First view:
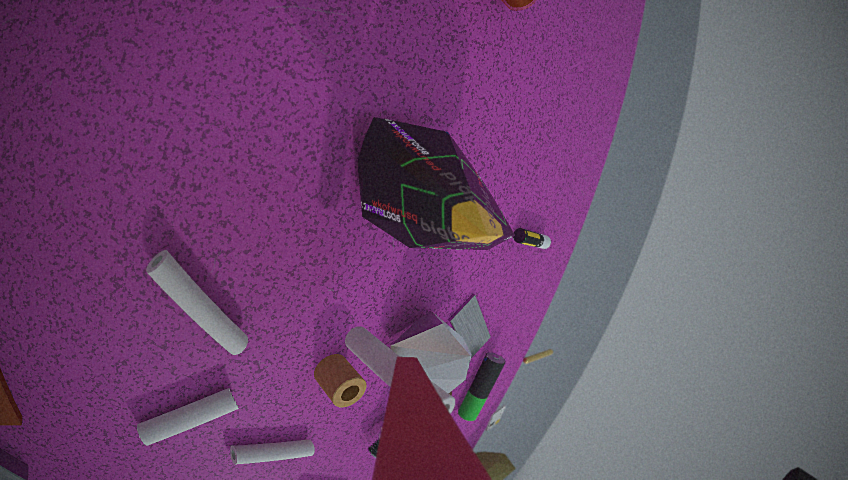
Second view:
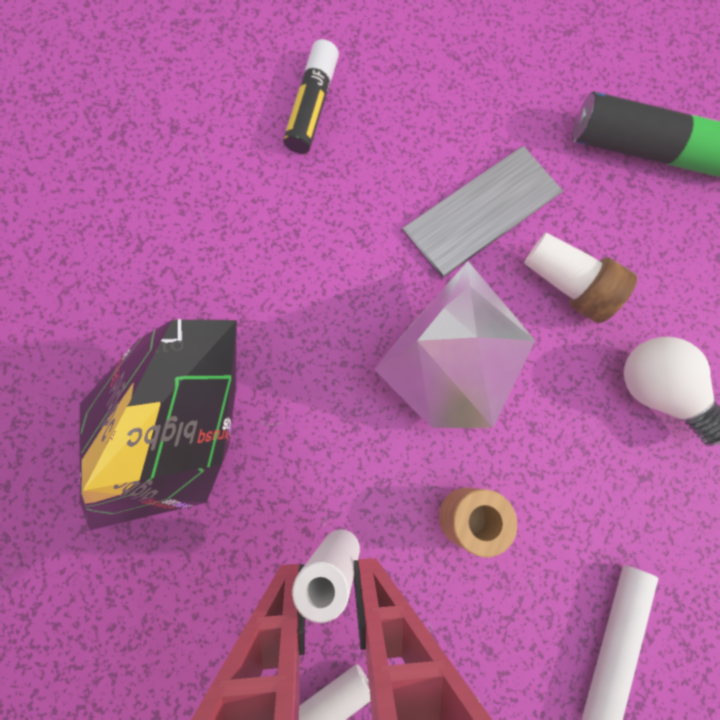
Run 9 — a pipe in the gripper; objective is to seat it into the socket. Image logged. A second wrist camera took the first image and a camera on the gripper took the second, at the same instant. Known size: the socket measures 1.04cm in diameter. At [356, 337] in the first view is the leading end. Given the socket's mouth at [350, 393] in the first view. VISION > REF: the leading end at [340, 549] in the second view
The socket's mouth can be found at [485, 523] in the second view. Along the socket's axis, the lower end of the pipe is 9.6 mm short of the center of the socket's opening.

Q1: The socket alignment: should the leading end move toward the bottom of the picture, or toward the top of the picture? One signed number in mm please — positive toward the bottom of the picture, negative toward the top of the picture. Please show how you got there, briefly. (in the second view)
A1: Leading end at [340, 549], socket at [485, 523]
Gap along the axis ≈ 9.6 mm
Pushed straight in, it lands at [339, 544]
Its miss has a component of 20.0 px toward the bottom of the picture
Scale that way ≈ 3.56 px/mm
Offset = 20.0 / 3.56 = 5.6 mm
=> -5.6
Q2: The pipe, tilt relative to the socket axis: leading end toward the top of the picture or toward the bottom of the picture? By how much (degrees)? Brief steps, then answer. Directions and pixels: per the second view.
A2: Leading end at [340, 549]
30 mm back along its center line: [330, 571]
If it were straight, that would be at [344, 569]
The difference has a component of 1.4 px toward the bottom of the picture
At about 4.95 px/mm, that's 1.4 / 4.95 = 0.3 mm
Its tail end leans asin(0.3 / 30) = 1° that way, so its leading end points toward the top of the picture
=> Up, 1°
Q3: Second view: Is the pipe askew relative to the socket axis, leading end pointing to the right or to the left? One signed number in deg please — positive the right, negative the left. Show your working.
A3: Leading end at [340, 549]
30 mm back along its center line: [330, 571]
If it were straight, that would be at [344, 569]
The difference has a component of 14.5 px to the left
At about 4.65 px/mm, that's 14.5 / 4.65 = 3.1 mm
Its tail end leans asin(3.1 / 30) = 6° that way, so its leading end points to the right
=> 6
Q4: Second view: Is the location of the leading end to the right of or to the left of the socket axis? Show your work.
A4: Leading end at [340, 549], socket at [485, 523]
Gap along the axis ≈ 9.6 mm
Pushed straight in, it lands at [339, 544]
Its miss has a component of 146.2 px to the left
Scale that way ≈ 3.36 px/mm
Offset = 146.2 / 3.36 = 43.5 mm
=> Left
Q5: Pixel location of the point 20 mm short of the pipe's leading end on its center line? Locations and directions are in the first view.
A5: [386, 364]
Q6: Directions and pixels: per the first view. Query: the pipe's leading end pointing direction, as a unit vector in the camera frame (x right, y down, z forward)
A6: [-0.66, -0.27, 0.70]
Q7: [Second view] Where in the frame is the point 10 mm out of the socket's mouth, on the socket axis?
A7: [496, 526]
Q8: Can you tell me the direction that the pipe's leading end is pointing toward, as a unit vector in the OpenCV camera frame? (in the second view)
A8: [0.04, 0.20, 0.98]
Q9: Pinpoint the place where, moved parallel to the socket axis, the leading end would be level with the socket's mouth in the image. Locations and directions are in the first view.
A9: [344, 324]
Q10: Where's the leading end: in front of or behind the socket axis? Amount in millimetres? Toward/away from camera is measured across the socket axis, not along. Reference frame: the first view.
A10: In front, 39.9 mm
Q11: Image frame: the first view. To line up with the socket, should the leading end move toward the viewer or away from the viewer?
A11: Away
